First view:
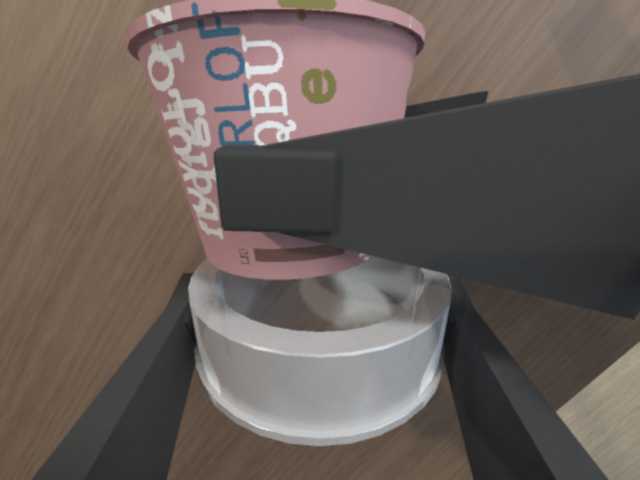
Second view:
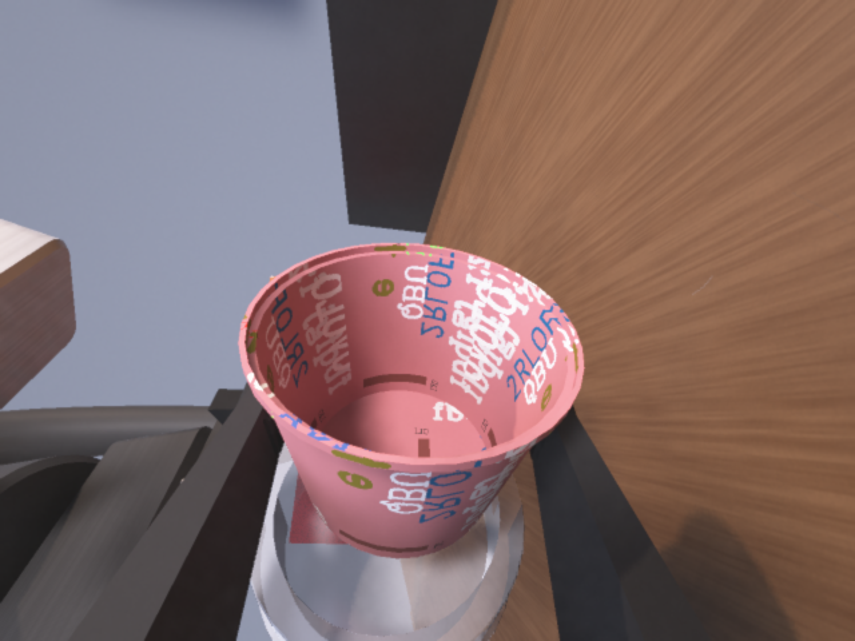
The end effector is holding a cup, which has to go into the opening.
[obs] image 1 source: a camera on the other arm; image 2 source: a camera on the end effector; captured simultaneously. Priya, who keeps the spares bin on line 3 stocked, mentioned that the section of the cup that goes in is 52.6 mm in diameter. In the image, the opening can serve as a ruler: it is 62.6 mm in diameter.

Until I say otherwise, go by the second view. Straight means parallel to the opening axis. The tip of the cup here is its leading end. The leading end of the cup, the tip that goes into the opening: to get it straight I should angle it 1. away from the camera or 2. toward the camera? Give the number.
1

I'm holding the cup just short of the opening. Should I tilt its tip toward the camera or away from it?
Away from the camera.

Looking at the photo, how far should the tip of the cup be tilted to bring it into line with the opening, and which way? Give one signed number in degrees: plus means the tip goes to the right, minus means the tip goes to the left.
2°

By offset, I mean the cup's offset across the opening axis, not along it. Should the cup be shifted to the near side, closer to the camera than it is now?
Yes

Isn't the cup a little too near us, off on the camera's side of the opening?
No

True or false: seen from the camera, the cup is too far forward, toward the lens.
False

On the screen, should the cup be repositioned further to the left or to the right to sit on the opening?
It should be repositioned further to the left.

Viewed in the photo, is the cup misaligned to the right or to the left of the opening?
Right
